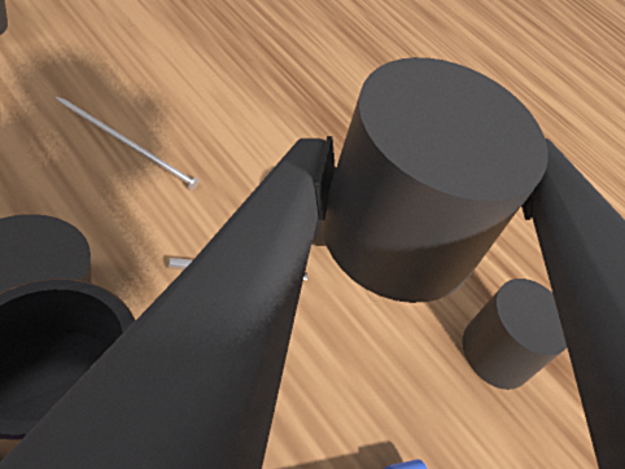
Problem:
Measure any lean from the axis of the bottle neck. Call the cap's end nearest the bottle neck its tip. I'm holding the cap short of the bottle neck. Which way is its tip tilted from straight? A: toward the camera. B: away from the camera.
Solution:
B

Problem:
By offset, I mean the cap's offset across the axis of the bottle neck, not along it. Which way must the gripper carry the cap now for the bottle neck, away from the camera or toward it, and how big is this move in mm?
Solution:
Toward the camera, 31.6 mm.

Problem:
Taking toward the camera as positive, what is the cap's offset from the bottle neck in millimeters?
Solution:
-31.6 mm

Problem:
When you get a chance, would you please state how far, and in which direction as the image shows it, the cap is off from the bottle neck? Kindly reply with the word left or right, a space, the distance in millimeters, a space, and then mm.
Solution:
right 53.5 mm

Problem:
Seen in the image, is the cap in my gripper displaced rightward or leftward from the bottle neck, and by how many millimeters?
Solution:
Rightward, 53.5 mm

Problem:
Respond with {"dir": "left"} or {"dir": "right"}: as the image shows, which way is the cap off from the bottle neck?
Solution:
{"dir": "right"}

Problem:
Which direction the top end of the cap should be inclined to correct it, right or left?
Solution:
It should be inclined to the right.

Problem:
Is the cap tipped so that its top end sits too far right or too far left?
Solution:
left
